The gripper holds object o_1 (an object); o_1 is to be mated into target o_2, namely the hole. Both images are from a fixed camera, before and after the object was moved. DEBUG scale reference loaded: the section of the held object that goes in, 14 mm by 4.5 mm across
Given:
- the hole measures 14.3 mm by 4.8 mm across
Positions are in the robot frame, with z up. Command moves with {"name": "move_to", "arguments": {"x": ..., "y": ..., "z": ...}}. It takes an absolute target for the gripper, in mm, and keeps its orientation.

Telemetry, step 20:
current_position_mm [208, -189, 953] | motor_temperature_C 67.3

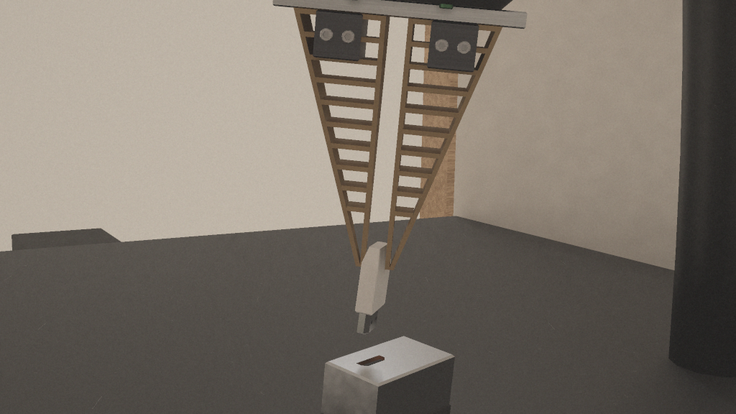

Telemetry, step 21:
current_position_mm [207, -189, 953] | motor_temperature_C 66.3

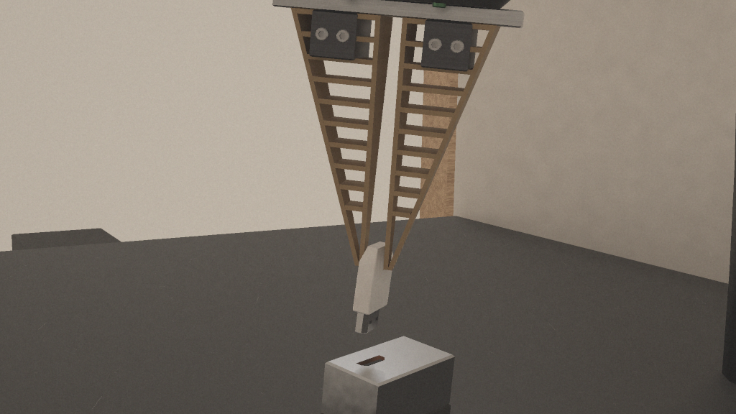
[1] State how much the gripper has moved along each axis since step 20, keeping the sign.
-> [-1, 0, 0]
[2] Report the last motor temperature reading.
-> 66.3 C
